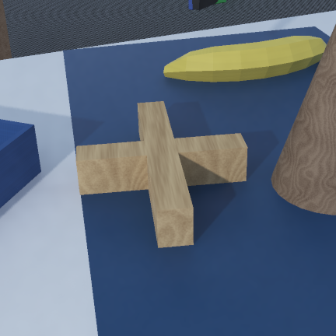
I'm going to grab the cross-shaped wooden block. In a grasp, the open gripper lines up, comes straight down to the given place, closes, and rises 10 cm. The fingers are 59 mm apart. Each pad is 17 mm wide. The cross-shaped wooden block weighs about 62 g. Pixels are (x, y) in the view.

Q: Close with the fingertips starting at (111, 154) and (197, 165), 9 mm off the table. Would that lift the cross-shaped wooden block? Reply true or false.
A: false
